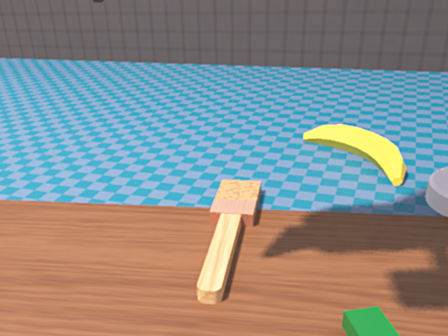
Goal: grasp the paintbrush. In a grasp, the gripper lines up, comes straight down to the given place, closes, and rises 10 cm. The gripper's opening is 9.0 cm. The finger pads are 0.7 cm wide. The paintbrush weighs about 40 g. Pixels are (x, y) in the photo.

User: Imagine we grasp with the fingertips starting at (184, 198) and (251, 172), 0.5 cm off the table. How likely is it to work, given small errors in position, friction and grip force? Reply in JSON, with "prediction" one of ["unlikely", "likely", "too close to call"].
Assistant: {"prediction": "unlikely"}
